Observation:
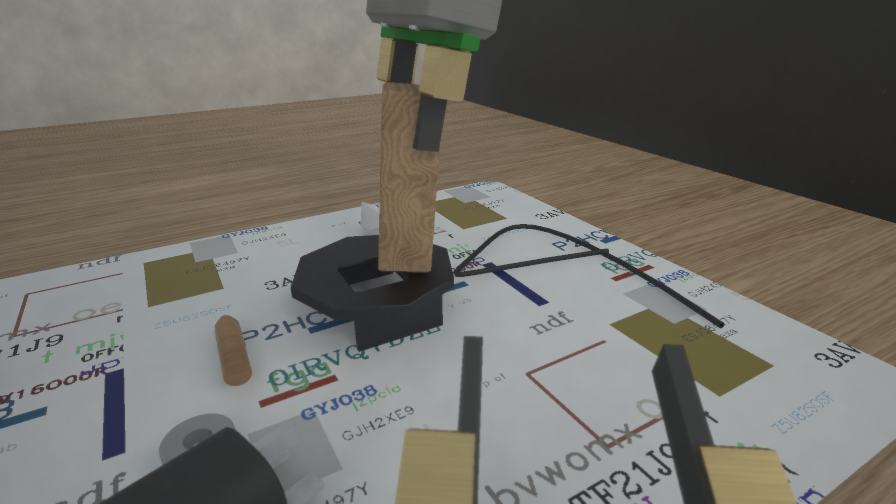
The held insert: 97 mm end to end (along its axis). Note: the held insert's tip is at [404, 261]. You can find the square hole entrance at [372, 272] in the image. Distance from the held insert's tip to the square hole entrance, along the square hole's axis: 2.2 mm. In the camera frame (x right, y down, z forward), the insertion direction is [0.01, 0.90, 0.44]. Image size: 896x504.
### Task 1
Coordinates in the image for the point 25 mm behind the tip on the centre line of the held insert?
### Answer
[406, 221]
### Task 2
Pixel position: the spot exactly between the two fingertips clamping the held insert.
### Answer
[407, 140]
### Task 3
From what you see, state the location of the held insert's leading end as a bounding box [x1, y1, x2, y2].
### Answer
[380, 250, 428, 272]
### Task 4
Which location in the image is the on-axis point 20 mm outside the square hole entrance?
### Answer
[370, 240]
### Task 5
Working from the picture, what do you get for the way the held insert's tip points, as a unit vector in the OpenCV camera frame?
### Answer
[-0.08, 0.90, 0.43]
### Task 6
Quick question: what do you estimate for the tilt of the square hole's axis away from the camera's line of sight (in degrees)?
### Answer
62 deg
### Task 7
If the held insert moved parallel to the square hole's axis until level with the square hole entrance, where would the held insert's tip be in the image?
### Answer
[404, 264]
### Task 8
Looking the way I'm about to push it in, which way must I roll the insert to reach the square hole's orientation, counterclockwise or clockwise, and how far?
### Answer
Counterclockwise, 23°.
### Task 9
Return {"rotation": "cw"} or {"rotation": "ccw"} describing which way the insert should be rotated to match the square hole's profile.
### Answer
{"rotation": "ccw"}
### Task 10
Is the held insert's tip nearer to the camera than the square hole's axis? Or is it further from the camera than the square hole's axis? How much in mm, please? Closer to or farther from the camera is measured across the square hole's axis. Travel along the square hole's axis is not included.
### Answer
Further, 7.1 mm
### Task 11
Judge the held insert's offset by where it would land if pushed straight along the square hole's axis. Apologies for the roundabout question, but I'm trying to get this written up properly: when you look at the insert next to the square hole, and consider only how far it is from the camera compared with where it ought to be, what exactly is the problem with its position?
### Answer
It's too far from the camera
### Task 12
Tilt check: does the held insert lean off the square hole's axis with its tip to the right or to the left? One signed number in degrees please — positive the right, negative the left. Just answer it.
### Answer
-5
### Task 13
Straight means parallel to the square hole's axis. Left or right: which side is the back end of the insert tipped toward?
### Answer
Right
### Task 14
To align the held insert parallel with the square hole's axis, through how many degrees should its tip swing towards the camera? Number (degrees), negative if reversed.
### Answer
0
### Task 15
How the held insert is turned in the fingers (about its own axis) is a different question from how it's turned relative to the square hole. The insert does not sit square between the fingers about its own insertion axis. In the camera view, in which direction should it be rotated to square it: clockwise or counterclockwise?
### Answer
Counterclockwise
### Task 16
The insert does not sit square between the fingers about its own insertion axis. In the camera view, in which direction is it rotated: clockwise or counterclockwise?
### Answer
Clockwise
